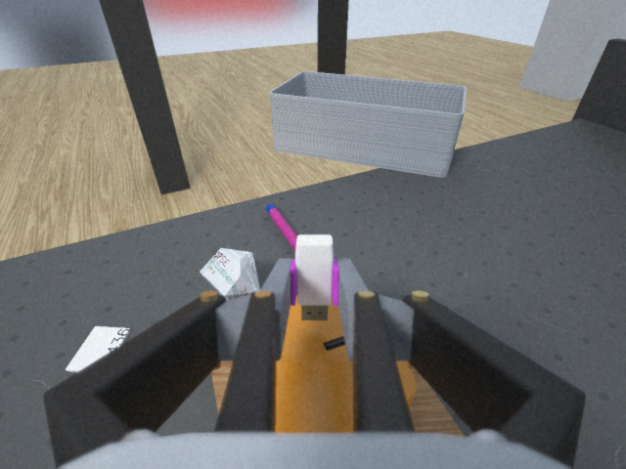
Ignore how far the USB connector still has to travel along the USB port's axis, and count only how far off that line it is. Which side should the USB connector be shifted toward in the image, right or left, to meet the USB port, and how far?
Right, 10.7 mm
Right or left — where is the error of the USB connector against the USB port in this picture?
Left
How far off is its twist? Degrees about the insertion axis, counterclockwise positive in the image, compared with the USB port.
-21
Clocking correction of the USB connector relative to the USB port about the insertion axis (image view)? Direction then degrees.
CCW 21 deg
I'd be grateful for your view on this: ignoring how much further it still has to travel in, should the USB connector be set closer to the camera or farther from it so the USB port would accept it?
closer
